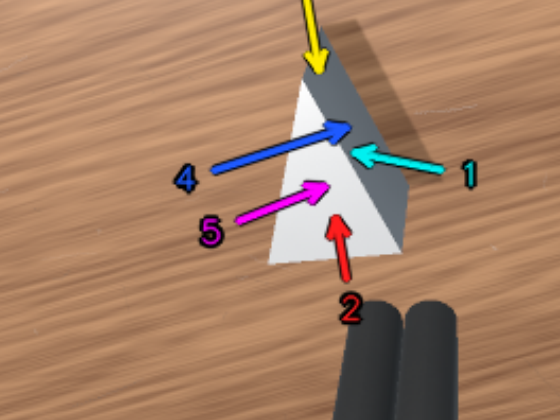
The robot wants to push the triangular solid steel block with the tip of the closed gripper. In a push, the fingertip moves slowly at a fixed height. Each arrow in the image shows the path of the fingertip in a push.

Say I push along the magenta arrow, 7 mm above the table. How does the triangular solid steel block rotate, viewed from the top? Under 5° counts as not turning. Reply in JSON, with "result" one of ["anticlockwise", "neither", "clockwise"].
{"result": "anticlockwise"}
